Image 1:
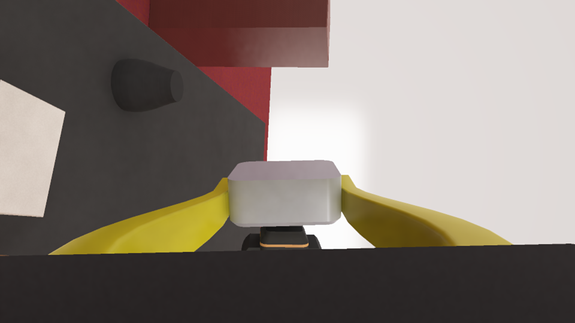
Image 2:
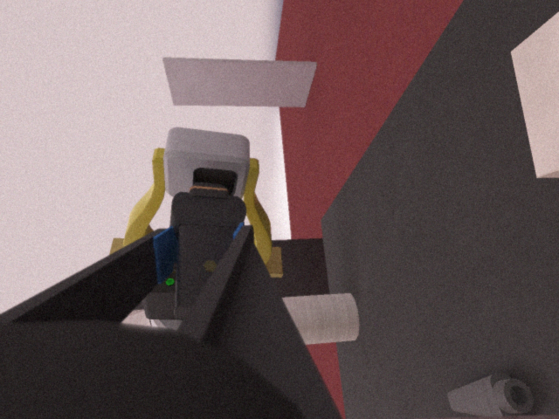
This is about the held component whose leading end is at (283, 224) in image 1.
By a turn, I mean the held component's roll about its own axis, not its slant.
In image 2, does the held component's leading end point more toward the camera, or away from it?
Away
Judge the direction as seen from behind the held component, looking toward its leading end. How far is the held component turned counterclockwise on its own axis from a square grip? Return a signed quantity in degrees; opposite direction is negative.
-19
